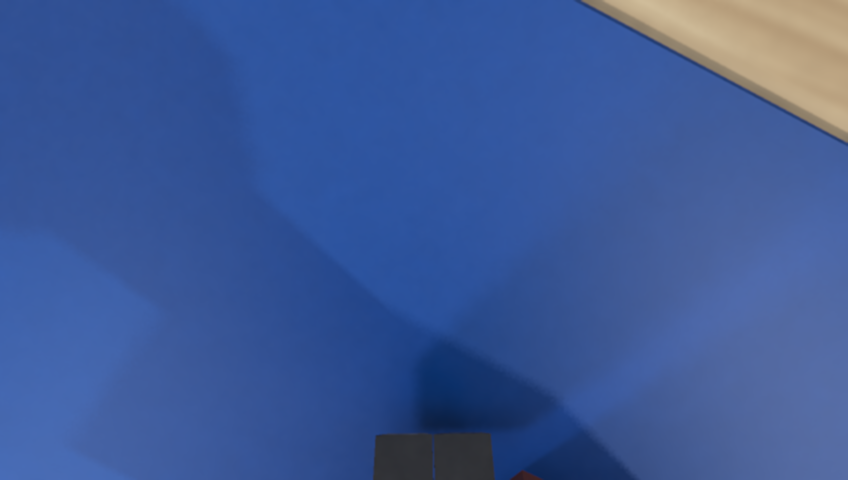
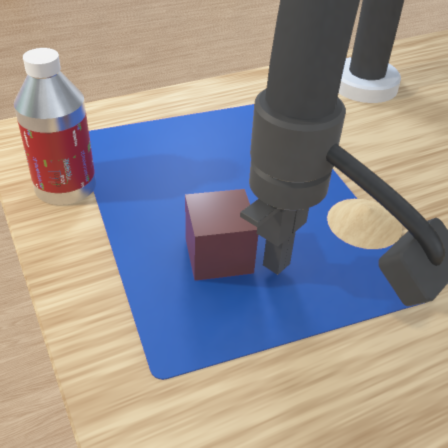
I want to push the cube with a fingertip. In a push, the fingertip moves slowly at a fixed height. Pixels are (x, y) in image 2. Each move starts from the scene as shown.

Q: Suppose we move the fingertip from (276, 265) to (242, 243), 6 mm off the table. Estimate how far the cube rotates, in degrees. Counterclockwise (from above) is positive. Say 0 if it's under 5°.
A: 11

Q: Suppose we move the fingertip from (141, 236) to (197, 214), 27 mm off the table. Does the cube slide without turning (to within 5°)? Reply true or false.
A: false

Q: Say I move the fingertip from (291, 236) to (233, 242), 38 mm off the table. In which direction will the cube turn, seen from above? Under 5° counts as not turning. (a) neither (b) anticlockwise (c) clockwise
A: c

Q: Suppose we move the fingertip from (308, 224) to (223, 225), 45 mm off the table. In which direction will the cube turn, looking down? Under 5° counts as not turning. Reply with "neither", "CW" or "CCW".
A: CW

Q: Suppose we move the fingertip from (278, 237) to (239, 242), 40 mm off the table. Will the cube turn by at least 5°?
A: Yes

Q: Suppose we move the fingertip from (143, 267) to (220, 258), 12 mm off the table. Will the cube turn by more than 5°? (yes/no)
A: yes

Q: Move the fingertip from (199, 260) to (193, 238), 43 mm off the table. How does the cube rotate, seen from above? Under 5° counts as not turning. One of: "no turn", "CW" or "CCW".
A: CW

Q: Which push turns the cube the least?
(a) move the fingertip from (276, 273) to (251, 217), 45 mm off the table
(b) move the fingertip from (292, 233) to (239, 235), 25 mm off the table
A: (b)
